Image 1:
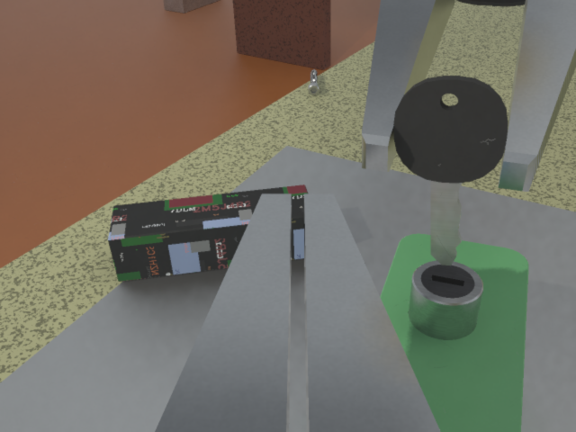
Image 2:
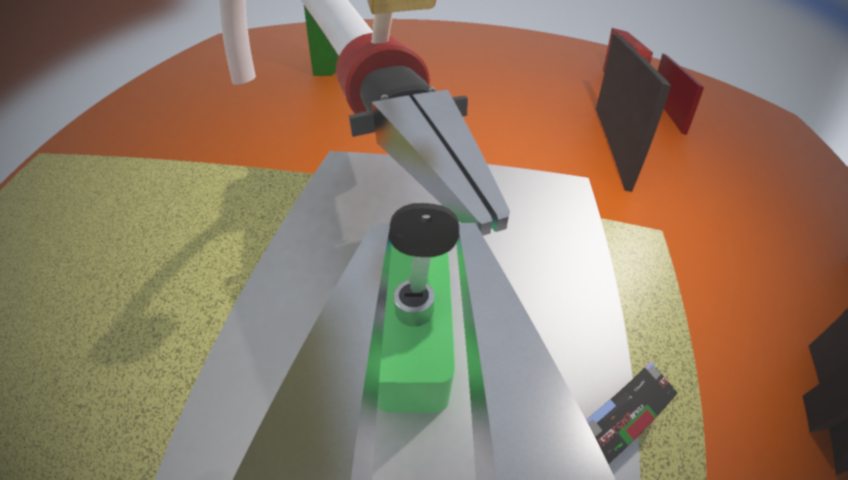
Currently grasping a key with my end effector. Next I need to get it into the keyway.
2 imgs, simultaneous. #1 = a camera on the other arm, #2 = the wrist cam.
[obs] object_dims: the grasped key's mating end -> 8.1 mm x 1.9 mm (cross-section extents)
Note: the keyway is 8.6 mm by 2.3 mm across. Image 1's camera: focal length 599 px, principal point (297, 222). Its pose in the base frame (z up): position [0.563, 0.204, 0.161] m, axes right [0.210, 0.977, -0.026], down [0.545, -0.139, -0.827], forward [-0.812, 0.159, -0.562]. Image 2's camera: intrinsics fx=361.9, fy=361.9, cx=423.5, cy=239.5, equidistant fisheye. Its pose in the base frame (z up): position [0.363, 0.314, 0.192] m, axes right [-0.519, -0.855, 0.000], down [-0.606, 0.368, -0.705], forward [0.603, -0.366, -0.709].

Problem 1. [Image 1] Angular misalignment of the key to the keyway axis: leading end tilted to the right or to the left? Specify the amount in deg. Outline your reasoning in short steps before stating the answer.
Leading end at (446, 263)
50 mm back along its center line: (450, 80)
If it were straight, that would be at (472, 83)
The difference has a component of 22.6 px to the left
At about 4.64 px/mm, that's 22.6 / 4.64 = 4.9 mm
Its upper end leans asin(4.9 / 50) = 6° that way, so its leading end points to the right
Answer: 6° right
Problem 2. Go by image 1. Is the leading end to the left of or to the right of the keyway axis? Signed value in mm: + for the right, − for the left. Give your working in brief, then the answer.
Leading end at (446, 263), keyway at (447, 280)
Gap along the axis ≈ 4.8 mm
Pushed straight in, it lands at (444, 277)
Its miss has a component of 3.5 px to the left
Scale that way ≈ 3.82 px/mm
Offset = 3.5 / 3.82 = 0.9 mm
Answer: -0.9
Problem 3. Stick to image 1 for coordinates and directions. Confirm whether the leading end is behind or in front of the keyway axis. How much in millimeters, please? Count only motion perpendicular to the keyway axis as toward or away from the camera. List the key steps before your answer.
Image 1: leading end at (446, 263), keyway at (447, 280)
Image 2: leading end at (415, 290), keyway at (413, 294)
Let g be the gap along the axis, d the offset away from image 1's camera, and s the offset to the right in image 1
s ≈ -0.9 mm
In image 1 it looks 4.5 mm out along the axis: 0.78 g + 0.63 d = 4.5
In image 2 it looks 1.8 mm out along the axis: 0.59 g - 0.81 d = 1.8
Solving: g = 4.8 mm, d = 1.2 mm
Answer: 1.2 mm behind
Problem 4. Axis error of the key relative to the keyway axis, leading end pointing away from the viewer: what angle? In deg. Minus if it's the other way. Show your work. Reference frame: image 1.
If it were straight, the key would be seen about 53° from end-on
It's seen about 55° from end-on
Its upper end leans 55 - 53 = 2° away from the viewer, so its leading end points toward the viewer
Answer: -2
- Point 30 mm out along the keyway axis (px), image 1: (461, 184)
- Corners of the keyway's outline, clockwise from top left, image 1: (432, 275), (464, 281), (463, 286), (430, 280)
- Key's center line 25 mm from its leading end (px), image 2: (420, 254)
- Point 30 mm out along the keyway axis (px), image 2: (412, 250)
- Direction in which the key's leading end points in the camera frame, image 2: [-0.10, 0.68, 0.72]
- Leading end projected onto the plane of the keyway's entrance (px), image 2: (415, 297)
